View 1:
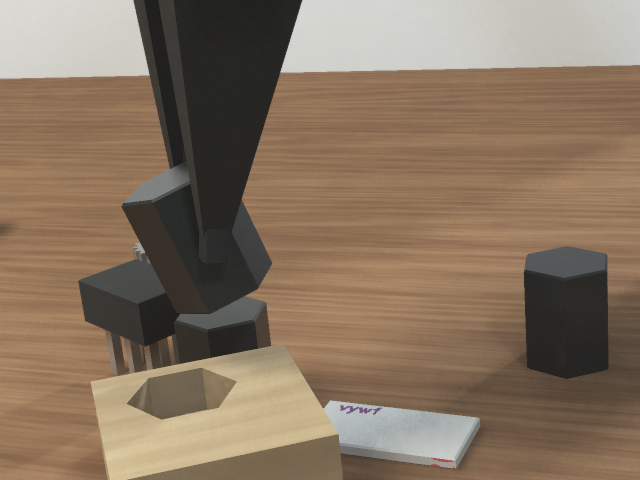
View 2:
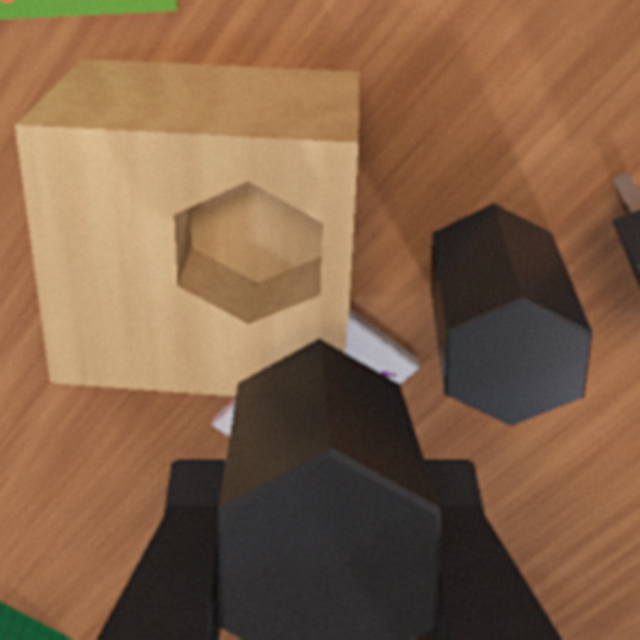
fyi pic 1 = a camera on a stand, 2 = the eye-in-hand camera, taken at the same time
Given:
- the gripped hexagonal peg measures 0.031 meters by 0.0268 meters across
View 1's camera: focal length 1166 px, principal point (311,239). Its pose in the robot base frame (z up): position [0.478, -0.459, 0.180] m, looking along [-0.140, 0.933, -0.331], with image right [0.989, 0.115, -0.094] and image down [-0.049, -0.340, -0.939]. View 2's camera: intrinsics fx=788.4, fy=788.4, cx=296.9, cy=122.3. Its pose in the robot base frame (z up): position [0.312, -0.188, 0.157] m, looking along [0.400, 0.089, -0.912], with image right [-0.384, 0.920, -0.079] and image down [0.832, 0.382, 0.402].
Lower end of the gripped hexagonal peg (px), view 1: (225,289)
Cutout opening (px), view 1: (182,392)
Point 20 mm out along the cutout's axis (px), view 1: (172,327)
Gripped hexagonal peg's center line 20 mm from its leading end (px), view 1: (195,229)
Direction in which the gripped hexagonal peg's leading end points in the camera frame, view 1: [0.40, 0.86, 0.30]
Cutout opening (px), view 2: (248,255)
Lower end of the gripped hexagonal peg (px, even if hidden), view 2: (317,425)
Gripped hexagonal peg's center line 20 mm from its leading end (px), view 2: (323,494)
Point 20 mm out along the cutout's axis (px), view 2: (231,324)
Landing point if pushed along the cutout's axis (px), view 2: (324,339)
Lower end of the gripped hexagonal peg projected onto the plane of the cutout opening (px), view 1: (234,359)
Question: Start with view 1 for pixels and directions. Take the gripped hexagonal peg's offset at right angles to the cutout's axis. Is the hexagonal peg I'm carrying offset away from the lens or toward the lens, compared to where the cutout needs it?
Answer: It's offset away from the lens.
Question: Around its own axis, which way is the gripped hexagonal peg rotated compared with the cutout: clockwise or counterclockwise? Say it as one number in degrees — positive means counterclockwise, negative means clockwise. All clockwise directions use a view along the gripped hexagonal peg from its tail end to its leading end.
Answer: 1
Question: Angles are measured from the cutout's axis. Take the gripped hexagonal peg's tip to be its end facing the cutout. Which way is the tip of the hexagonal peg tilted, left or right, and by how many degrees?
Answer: Right, 18 degrees
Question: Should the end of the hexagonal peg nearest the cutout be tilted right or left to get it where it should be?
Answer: left
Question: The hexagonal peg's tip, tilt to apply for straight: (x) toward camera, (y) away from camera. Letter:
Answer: y
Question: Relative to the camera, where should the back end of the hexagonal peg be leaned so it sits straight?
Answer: Toward the camera
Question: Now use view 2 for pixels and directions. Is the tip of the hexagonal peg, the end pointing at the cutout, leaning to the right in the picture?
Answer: No
